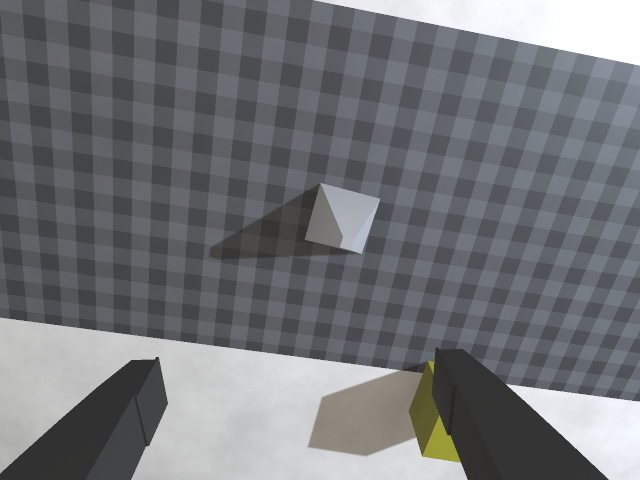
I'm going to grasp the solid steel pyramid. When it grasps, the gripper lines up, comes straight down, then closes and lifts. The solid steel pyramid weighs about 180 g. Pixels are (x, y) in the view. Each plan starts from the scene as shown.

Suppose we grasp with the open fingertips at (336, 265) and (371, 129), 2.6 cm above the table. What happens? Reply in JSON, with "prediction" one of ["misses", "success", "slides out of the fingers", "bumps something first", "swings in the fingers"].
{"prediction": "success"}

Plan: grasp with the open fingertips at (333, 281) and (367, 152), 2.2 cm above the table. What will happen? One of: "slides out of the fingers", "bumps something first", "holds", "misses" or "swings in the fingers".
holds

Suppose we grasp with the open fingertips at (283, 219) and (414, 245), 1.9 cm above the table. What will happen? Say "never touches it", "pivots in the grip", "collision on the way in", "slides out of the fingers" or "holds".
holds

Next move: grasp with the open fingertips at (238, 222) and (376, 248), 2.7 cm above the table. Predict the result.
It's held firmly, and lifts cleanly.

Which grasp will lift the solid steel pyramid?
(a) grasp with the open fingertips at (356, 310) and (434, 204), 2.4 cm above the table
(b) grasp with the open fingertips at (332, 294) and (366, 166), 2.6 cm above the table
(b)

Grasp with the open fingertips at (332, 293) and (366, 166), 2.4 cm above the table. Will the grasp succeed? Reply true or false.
true
